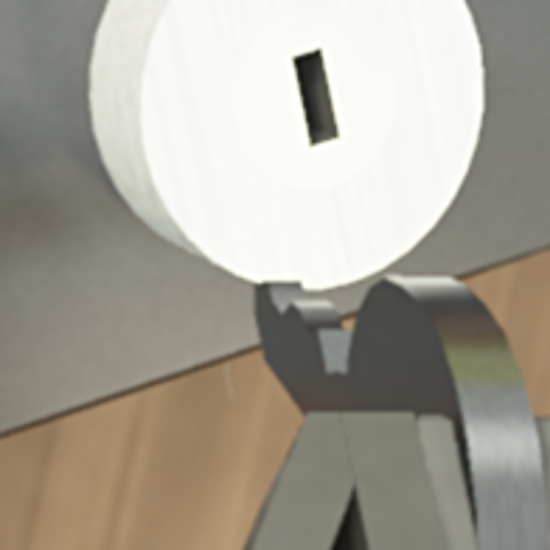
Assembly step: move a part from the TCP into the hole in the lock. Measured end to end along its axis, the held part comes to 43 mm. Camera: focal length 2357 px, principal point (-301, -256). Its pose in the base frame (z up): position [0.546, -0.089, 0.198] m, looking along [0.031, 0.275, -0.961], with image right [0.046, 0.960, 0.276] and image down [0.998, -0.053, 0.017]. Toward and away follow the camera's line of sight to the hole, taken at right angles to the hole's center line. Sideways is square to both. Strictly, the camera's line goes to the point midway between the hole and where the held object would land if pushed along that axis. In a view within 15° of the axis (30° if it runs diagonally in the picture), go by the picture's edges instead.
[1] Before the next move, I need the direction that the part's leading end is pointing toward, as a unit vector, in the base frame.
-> [-0.05, 0.27, -0.96]
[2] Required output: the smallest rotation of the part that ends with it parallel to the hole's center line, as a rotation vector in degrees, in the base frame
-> [-16, -3, 0]
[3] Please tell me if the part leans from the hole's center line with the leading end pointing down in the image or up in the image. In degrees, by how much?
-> up, 9 degrees
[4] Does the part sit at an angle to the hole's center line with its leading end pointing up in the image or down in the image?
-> up
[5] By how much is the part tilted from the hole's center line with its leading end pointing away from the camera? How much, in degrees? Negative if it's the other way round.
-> 13
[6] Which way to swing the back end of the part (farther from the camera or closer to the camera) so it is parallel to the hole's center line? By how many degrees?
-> farther, 13 degrees
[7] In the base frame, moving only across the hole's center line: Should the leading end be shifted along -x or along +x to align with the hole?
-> -x
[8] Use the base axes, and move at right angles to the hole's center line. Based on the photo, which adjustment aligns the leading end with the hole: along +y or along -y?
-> +y
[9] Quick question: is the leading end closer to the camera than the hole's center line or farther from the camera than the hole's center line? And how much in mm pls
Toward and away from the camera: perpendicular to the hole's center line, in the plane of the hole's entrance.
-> closer, 2.2 mm
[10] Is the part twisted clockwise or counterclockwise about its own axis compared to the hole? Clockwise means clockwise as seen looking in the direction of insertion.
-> clockwise
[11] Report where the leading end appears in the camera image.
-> (270, 297)
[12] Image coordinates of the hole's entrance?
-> (315, 97)
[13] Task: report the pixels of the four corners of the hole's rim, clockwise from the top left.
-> (289, 55), (322, 45), (341, 138), (308, 149)
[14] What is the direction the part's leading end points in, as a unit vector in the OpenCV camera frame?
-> [-0.01, -0.08, 1.00]
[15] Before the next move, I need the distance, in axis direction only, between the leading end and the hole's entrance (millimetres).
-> 6.4 mm
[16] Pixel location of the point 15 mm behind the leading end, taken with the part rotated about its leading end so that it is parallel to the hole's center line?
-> (405, 361)
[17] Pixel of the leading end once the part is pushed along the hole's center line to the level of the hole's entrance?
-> (221, 273)
